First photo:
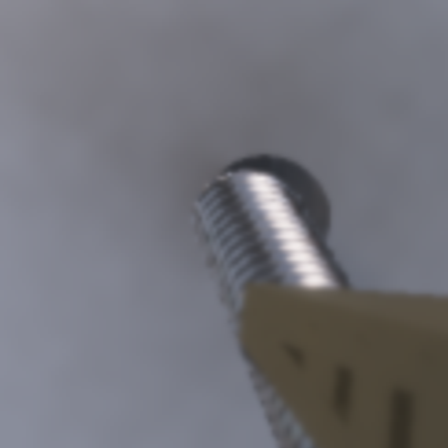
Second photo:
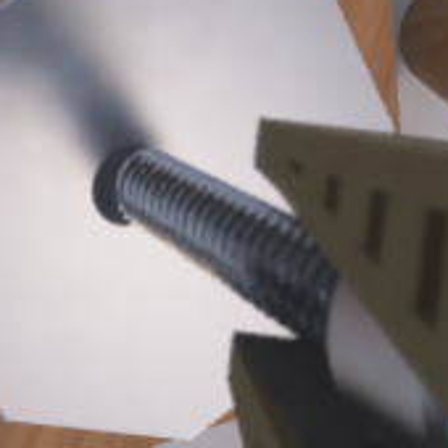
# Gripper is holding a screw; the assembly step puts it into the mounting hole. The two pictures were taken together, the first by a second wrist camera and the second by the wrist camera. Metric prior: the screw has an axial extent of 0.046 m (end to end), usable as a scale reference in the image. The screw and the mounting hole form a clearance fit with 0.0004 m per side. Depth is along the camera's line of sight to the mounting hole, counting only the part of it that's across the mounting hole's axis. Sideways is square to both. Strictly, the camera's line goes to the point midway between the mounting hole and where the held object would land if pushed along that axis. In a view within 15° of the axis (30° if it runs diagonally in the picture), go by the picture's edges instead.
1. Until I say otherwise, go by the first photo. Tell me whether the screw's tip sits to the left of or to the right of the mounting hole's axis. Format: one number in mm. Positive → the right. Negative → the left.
-2.1

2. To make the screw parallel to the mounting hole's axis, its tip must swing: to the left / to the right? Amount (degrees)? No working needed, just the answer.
0°

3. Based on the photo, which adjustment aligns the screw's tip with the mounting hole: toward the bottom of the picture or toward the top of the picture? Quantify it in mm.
0.3 mm up

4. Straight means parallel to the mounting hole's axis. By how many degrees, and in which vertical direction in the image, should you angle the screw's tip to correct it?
11° down

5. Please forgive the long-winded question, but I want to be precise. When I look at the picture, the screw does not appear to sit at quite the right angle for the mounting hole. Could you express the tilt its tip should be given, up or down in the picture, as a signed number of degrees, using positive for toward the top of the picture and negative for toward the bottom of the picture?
-11°
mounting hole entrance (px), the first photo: (268, 212)
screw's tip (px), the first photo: (246, 217)
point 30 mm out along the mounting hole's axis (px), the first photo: (400, 361)
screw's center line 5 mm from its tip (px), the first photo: (261, 246)
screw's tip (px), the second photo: (147, 187)
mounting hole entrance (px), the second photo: (129, 185)
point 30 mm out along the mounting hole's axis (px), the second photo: (304, 361)
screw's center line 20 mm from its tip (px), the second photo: (256, 250)
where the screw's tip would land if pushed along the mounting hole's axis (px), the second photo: (143, 182)
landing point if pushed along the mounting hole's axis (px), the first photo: (244, 213)
